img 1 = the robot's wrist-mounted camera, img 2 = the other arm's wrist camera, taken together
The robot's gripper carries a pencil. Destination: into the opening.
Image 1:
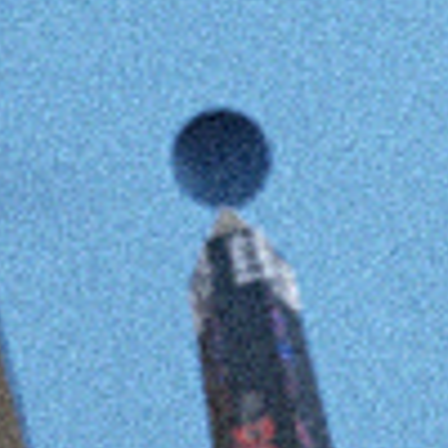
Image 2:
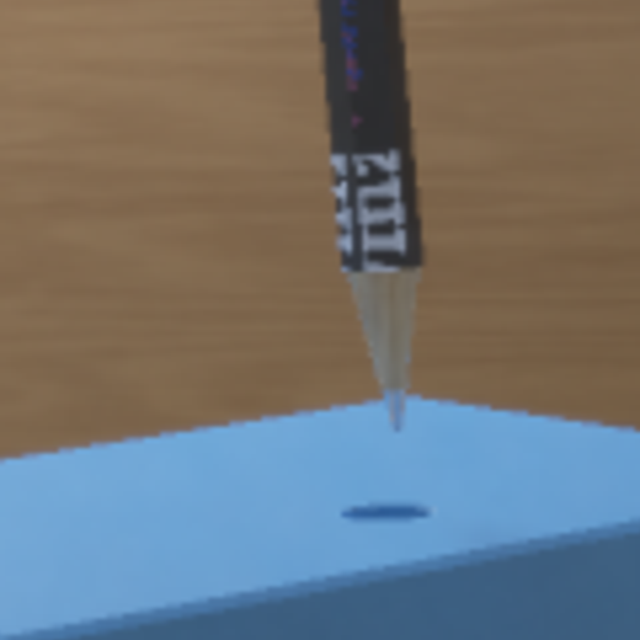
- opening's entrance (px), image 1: [219, 159]
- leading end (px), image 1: [225, 210]
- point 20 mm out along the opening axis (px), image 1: [223, 245]
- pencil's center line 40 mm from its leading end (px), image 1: [265, 412]
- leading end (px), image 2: [397, 430]
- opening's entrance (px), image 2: [388, 512]
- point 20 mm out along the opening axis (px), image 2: [372, 290]
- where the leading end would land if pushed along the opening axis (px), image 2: [403, 509]
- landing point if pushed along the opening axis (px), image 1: [223, 180]

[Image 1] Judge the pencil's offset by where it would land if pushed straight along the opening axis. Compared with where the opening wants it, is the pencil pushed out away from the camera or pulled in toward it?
Pushed out

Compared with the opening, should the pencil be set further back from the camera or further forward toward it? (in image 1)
Further forward

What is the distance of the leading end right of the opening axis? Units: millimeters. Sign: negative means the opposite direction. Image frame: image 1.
0

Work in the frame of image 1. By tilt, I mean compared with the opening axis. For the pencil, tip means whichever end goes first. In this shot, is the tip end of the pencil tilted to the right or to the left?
It's tilted to the left.

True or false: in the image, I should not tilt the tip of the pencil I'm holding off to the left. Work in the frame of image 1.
True
